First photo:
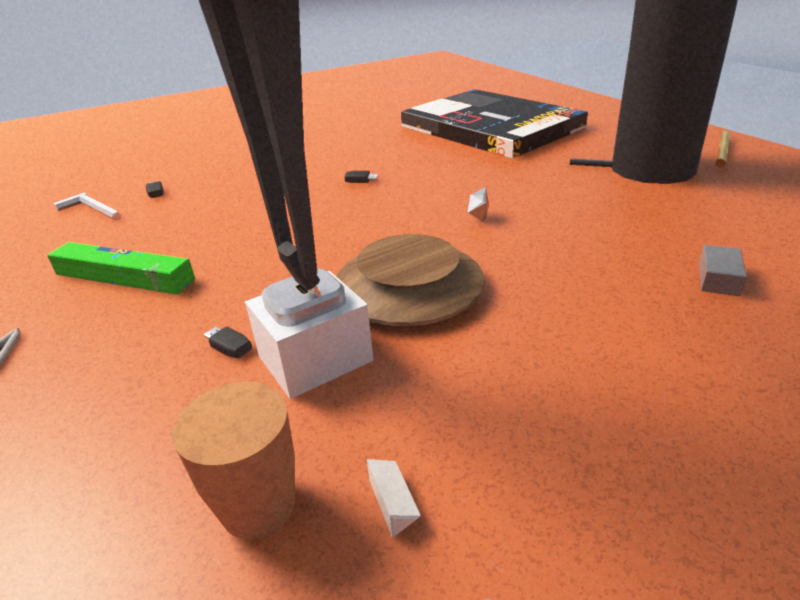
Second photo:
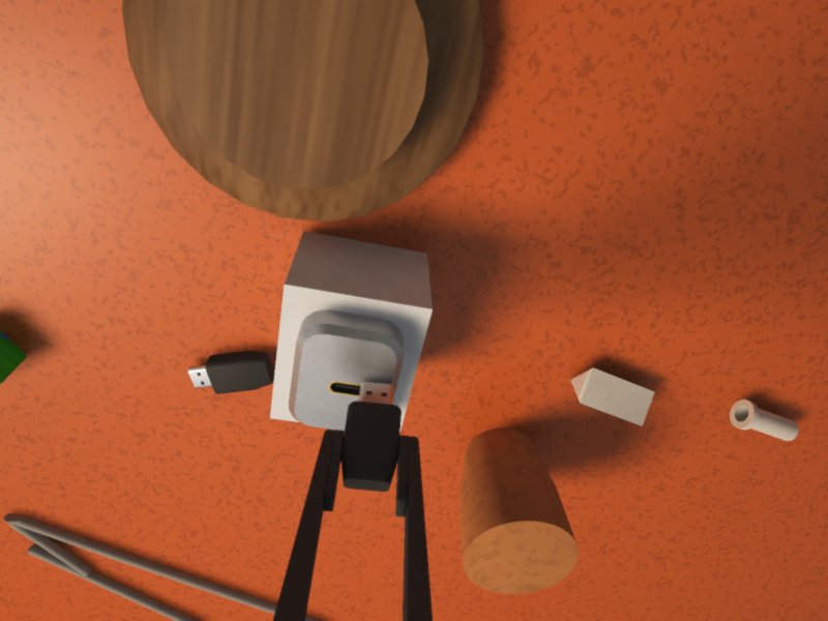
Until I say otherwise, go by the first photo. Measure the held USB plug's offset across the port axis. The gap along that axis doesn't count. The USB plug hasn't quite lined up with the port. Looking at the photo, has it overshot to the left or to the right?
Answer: It has overshot to the right.
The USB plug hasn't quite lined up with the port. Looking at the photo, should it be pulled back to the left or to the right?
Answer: It should be pulled back to the left.
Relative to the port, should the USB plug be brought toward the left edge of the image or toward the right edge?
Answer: It should be brought toward the left edge.
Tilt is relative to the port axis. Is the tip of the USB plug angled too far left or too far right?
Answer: Too far right
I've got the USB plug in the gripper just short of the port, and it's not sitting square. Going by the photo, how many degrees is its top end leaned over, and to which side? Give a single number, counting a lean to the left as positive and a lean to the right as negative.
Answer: 18°
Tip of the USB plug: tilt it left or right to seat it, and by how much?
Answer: Left by 18°
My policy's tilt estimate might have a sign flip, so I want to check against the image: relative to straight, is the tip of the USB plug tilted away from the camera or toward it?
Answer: The tip is tilted away from the camera.
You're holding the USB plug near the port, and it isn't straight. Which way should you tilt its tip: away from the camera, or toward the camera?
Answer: toward
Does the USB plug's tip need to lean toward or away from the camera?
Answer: It needs to lean toward the camera.
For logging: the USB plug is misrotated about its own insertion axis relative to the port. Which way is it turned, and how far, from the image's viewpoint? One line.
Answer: counterclockwise 6 degrees
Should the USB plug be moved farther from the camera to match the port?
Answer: Yes
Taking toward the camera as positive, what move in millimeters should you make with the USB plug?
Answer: -5.4 mm
